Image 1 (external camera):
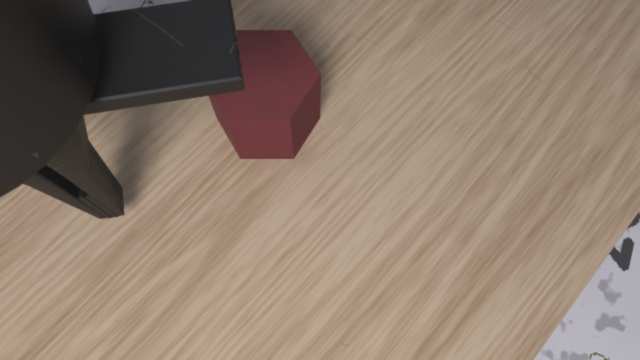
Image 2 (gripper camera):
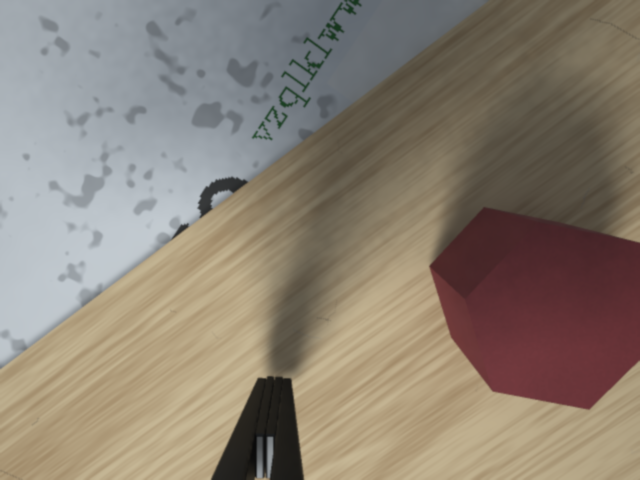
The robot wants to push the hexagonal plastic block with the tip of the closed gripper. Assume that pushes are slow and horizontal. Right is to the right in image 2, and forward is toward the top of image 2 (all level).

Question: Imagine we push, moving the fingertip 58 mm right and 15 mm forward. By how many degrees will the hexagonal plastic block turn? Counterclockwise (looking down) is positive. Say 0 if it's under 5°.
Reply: 19
